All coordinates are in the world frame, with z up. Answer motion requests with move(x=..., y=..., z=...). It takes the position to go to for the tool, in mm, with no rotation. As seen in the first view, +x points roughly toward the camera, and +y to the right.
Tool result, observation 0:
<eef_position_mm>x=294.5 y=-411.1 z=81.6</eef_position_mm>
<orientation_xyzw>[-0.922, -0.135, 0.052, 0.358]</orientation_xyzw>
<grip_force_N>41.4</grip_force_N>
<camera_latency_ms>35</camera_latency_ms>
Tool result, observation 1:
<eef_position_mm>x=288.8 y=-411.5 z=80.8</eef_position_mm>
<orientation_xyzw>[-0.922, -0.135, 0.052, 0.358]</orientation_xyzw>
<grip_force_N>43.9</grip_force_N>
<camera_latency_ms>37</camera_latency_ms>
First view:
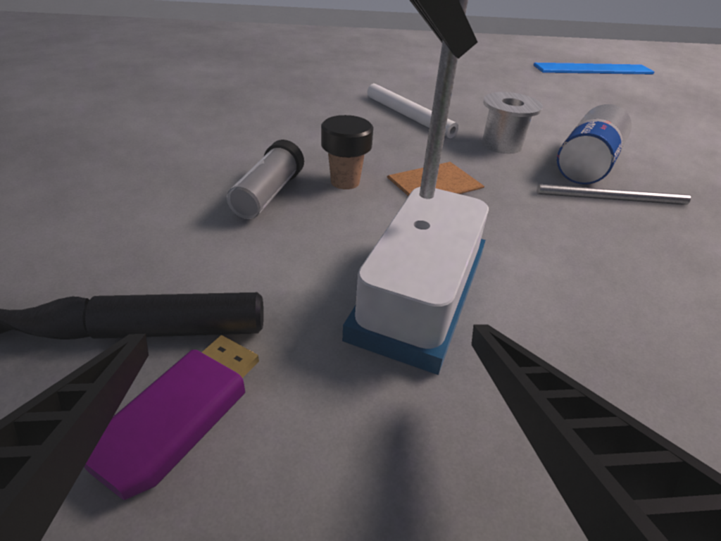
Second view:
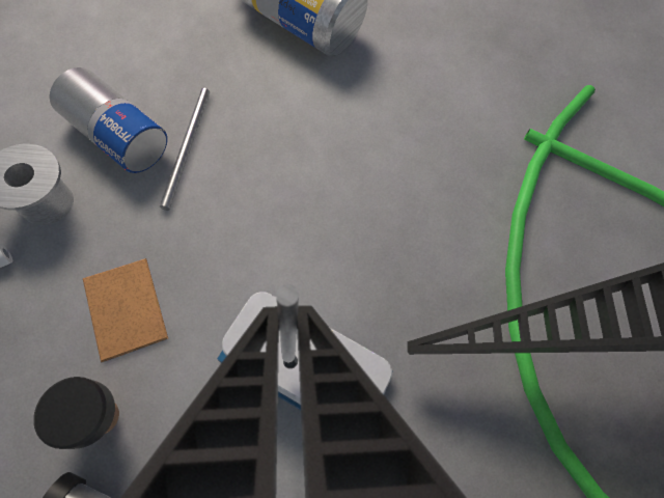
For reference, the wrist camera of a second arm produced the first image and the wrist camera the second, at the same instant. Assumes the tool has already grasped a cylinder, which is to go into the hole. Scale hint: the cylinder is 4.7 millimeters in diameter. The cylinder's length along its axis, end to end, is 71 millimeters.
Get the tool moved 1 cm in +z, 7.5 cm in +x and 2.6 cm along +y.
move(x=363.8, y=-385.5, z=90.8)
